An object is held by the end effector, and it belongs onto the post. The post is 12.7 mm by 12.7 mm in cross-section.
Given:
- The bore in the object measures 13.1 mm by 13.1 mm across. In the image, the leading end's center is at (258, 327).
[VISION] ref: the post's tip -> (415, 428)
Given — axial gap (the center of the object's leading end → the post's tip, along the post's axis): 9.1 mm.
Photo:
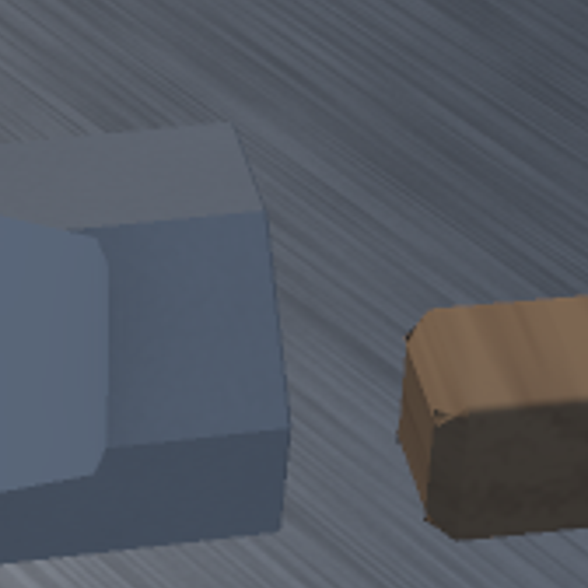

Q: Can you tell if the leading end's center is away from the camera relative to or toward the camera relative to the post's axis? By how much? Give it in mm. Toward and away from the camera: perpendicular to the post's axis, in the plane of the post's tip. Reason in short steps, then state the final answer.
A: Leading end at (258, 327), post at (415, 428)
Gap along the axis ≈ 9.1 mm
Pushed straight on, it lands at (375, 317)
Its miss has a component of 30.5 px away from the camera
Scale that way ≈ 2.91 px/mm
Offset = 30.5 / 2.91 = 10.5 mm
Answer: away, 10.5 mm

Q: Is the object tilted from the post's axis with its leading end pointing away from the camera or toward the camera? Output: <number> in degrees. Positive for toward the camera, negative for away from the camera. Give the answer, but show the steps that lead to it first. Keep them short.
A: Leading end at (258, 327)
10 mm back along its center line: (126, 341)
If it were straight, that would be at (127, 339)
The difference has a component of 1.0 px away from the camera
At about 1.81 px/mm, that's 1.0 / 1.81 = 0.6 mm
Its back end leans asin(0.6 / 10) = 3° that way, so its leading end points toward the camera
Answer: 3

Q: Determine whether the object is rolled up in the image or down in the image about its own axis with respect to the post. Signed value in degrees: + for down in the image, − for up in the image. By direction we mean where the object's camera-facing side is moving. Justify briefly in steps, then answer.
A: Across its leading end, its midline runs from (250, 164) to (265, 480)
Matched to the post, that would run from (256, 180) to (260, 463)
So it's rolled about 10° up in the image
Answer: -10

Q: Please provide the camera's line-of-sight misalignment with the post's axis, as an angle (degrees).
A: 77°

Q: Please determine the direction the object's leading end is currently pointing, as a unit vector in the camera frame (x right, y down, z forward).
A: [0.98, -0.12, 0.16]

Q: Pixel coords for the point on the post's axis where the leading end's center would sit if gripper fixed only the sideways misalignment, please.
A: (294, 439)
